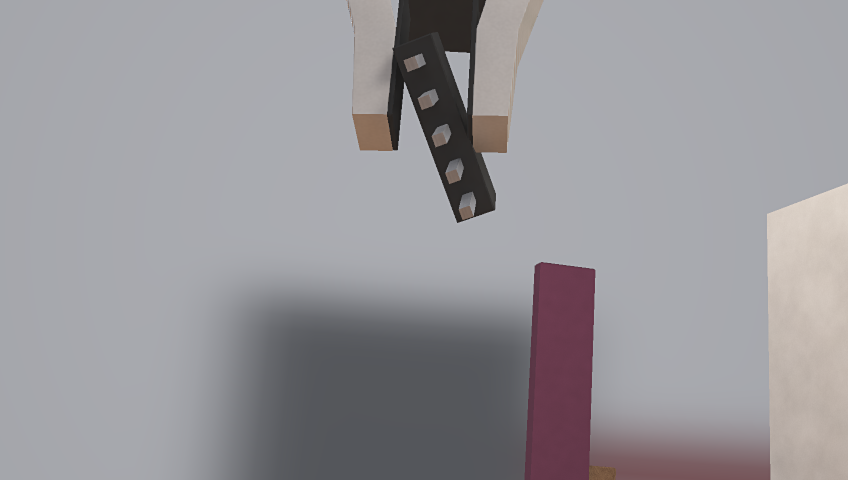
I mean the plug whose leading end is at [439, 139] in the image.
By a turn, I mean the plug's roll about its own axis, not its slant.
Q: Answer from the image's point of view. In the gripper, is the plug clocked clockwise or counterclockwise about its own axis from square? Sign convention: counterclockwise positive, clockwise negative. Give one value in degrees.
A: +21

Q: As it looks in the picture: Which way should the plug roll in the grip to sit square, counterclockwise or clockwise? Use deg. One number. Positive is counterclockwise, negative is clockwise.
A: -21
